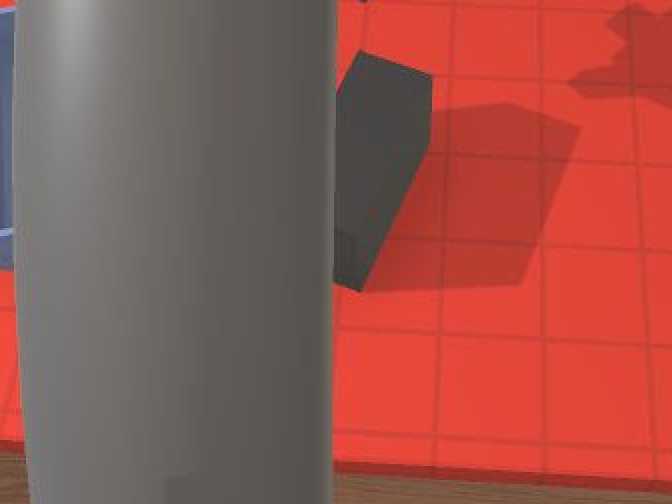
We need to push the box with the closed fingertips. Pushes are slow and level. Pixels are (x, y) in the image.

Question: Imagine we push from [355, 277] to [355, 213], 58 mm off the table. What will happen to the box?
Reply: It slides along with almost no turn.
